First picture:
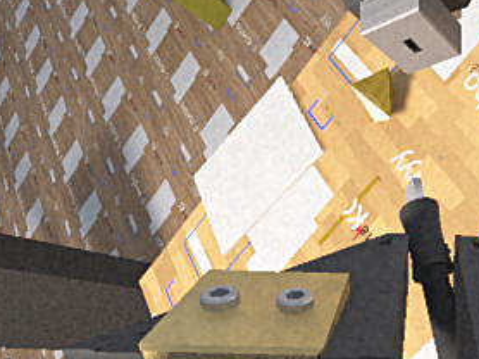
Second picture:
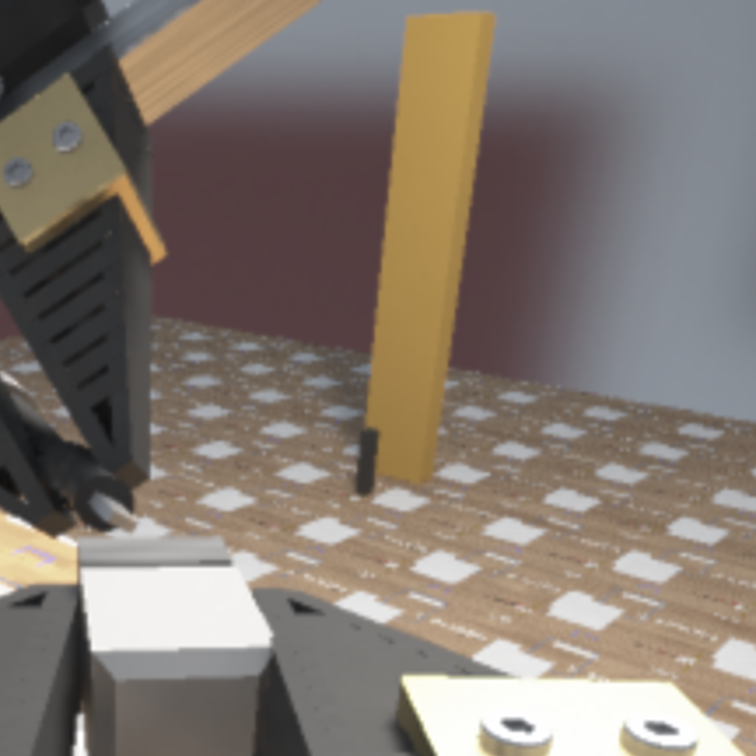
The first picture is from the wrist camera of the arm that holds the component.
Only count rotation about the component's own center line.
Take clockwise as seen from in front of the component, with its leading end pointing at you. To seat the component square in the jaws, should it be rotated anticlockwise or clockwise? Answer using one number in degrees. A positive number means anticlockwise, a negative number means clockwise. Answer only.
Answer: -22
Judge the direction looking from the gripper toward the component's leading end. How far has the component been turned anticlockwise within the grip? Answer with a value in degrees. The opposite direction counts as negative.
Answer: -22
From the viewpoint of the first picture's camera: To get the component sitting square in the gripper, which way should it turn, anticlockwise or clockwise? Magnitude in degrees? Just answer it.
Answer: 22° anticlockwise
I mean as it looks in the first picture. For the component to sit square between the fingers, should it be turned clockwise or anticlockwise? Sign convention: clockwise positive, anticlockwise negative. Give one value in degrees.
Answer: -22
